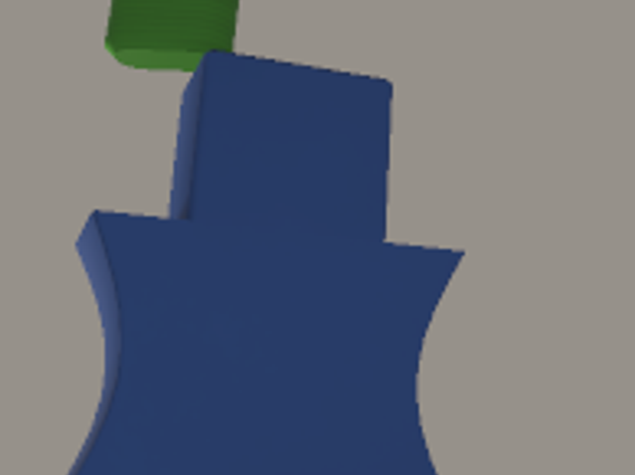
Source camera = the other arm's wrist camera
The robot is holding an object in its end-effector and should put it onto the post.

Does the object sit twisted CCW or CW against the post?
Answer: It sits twisted 21° CW.
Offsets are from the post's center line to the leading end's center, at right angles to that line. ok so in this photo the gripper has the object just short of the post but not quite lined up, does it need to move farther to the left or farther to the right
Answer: farther to the left
